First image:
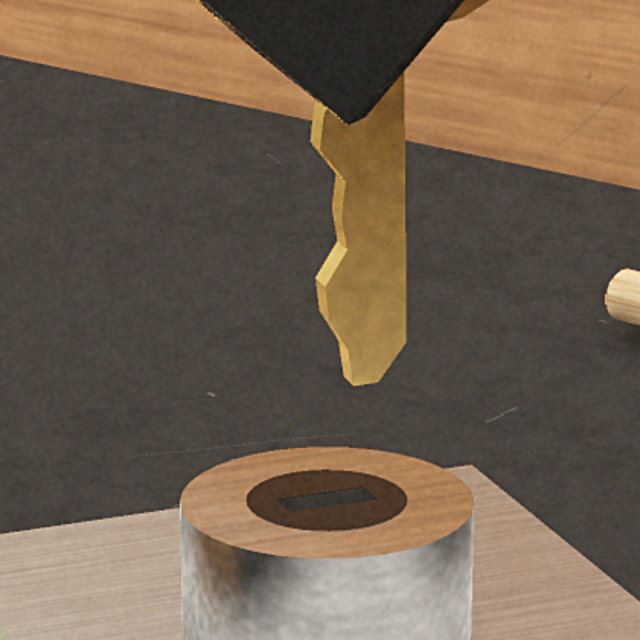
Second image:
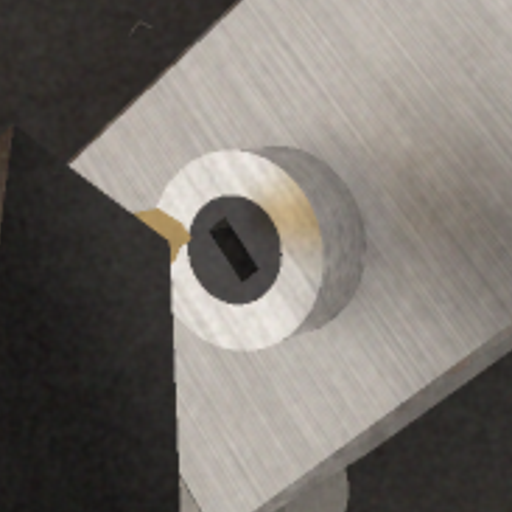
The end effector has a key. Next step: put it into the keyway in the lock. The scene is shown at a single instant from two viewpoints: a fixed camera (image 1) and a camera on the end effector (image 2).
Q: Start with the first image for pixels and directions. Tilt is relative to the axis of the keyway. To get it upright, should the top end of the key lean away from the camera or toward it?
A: away
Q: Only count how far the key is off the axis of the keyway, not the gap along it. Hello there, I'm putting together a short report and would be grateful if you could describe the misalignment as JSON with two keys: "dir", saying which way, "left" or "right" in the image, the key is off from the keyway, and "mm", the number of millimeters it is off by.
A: {"dir": "right", "mm": 2.6}
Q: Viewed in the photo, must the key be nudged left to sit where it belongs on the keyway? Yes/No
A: Yes
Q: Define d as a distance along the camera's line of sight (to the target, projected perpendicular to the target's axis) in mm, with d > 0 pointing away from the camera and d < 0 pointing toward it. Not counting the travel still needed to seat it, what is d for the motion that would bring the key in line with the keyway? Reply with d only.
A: -0.7
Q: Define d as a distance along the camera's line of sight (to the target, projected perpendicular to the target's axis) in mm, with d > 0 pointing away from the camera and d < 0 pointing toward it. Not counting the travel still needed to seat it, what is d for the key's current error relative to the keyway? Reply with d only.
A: 0.7
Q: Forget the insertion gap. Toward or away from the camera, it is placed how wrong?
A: Too far away from the camera
